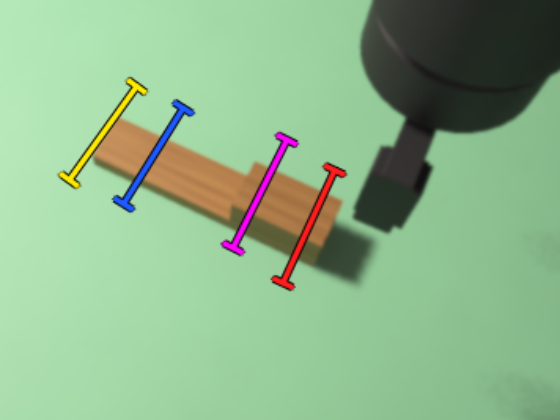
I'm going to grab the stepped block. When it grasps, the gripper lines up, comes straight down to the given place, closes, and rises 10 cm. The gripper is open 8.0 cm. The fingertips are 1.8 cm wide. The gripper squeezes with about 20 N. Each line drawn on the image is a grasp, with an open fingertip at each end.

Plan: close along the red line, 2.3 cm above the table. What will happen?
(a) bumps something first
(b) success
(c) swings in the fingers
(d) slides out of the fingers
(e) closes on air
b
